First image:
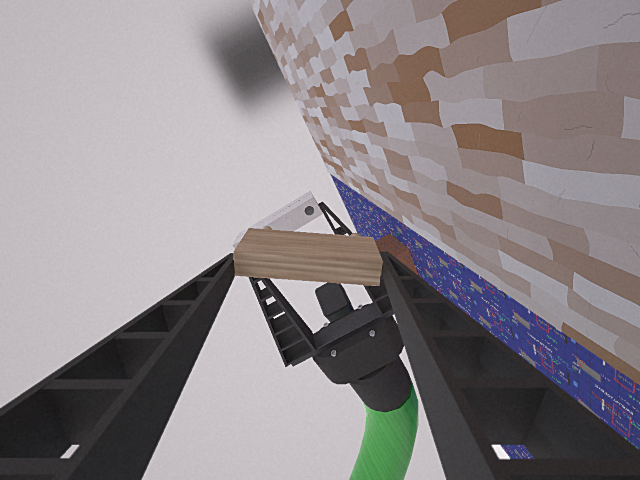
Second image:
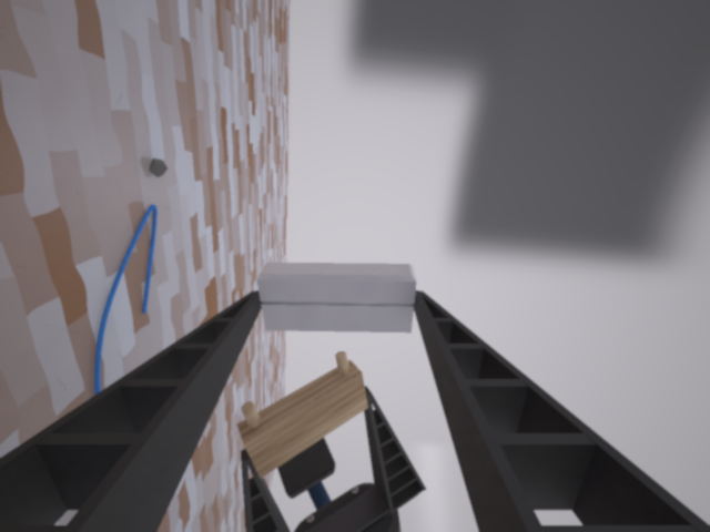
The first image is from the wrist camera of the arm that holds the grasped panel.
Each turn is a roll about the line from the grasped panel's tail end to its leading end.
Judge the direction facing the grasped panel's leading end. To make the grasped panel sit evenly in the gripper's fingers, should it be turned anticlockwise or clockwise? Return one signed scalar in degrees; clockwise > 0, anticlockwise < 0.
+5
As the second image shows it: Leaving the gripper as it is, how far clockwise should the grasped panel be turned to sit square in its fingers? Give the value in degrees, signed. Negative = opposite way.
+5
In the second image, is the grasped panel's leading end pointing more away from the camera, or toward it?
Toward
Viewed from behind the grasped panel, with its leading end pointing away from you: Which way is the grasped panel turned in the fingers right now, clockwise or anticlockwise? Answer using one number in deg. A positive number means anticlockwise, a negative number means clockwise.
-5
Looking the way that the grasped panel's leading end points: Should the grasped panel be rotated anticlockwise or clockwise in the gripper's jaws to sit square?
Anticlockwise
